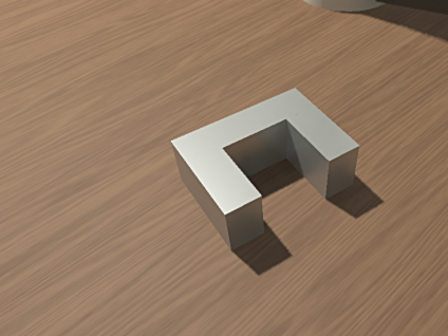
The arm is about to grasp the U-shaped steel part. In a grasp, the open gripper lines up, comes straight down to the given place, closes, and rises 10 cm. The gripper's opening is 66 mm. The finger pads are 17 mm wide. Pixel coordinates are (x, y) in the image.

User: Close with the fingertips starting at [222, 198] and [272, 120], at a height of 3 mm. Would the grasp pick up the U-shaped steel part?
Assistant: No
